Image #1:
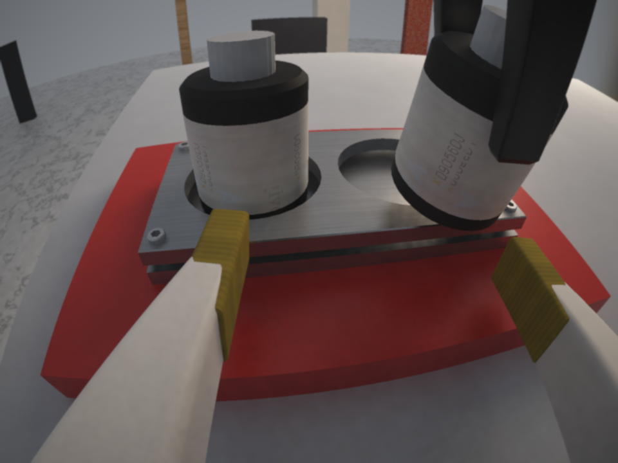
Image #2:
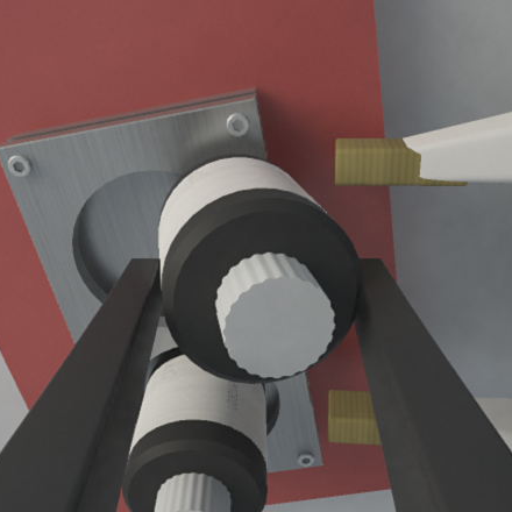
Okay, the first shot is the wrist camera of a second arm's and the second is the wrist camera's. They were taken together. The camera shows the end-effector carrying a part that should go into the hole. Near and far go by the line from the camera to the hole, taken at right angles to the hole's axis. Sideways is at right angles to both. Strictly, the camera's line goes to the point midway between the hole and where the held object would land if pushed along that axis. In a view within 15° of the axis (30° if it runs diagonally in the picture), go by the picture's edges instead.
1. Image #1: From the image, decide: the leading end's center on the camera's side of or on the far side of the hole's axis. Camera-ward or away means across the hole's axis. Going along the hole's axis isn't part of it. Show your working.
Image #1: leading end at [446, 187], hole at [401, 166]
Image #2: leading end at [234, 227], hole at [160, 254]
Let g be the gap along the axis, d the offset away from image #1's camera, and s the offset to the right in image #1
s ≈ 17.7 mm
In image #1 it looks -3.7 mm out along the axis: 0.87 g + 0.48 d - 0.04 s = -3.7
In image #2 it looks 16.6 mm across the axis (right is positive): -1.0 d - 0.02 s = 16.6
Solving: g = 5.9 mm, d = -17.0 mm
Final answer: camera's side
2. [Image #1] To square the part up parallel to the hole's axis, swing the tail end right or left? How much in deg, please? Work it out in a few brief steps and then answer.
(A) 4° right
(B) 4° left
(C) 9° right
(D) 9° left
Leading end at [446, 187]
30 mm back along its center line: [482, 114]
If it were straight, that would be at [467, 104]
The difference has a component of 15.2 px right
At about 3.36 px/mm, that's 15.2 / 3.36 = 4.5 mm
Its tail end leans asin(4.5 / 30) = 9° that way, so its leading end points left
Final answer: D
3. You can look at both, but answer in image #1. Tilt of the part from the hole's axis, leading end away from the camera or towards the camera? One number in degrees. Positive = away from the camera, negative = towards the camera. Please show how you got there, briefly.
Leading end at [446, 187]
30 mm back along its center line: [482, 114]
If it were straight, that would be at [467, 104]
The difference has a component of 4.1 px towards the camera
At about 1.06 px/mm, that's 4.1 / 1.06 = 3.9 mm
Its tail end leans asin(3.9 / 30) = 7° that way, so its leading end points away from the camera
Final answer: 7
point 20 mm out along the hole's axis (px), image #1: [409, 120]
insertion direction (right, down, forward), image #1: [-0.01, 0.75, 0.66]
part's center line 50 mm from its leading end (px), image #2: [269, 305]
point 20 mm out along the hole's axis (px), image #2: [148, 288]
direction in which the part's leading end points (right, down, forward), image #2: [-0.17, -0.38, 0.91]
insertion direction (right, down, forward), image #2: [0.00, -0.48, 0.88]
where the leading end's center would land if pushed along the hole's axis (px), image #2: [234, 219]
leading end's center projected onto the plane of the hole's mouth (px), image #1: [442, 201]
